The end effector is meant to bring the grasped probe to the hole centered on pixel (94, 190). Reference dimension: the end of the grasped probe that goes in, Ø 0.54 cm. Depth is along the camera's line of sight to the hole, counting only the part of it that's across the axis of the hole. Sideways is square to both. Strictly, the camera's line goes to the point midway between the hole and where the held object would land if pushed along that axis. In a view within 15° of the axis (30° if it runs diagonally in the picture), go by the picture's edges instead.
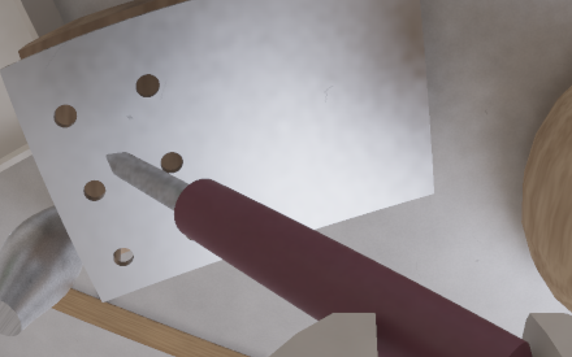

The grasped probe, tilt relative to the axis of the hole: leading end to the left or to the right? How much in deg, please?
25.7 deg left
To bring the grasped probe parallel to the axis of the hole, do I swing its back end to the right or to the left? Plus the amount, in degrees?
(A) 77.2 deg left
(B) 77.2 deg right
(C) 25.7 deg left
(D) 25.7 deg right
C
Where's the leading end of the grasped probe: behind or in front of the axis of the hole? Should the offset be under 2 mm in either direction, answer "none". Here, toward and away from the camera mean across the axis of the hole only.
In front
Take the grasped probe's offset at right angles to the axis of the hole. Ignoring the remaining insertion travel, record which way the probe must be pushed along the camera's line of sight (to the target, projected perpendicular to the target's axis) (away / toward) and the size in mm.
Away, 16 mm
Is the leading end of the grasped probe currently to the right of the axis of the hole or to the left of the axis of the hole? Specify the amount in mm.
2 mm right
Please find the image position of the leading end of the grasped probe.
(107, 155)
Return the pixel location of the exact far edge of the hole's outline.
(93, 201)
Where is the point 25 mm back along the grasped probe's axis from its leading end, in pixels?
(162, 186)
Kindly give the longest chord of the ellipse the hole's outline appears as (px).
22
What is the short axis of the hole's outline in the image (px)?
21
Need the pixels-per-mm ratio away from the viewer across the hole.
3.6
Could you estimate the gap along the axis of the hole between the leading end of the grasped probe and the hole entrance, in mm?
16
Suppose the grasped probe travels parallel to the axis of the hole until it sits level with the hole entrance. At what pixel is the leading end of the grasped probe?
(110, 133)
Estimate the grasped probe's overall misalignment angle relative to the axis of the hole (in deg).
27.2
